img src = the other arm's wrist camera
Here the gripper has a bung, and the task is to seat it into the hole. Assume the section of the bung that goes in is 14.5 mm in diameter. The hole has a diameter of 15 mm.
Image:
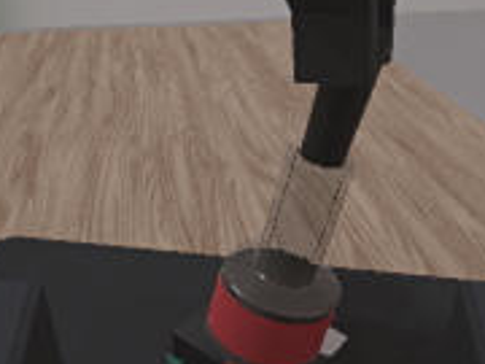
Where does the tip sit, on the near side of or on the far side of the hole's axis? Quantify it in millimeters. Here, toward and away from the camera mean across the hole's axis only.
0.0 mm

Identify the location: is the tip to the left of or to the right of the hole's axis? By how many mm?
left, 0.1 mm
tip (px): (322, 156)
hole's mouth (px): (322, 157)
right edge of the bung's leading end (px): (343, 163)
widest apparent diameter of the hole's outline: 53 px
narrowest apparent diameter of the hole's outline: 23 px
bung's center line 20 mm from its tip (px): (343, 93)
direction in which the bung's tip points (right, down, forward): [-0.24, 0.82, 0.52]
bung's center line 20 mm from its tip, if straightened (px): (343, 93)
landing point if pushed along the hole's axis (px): (321, 157)
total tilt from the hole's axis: 0 degrees
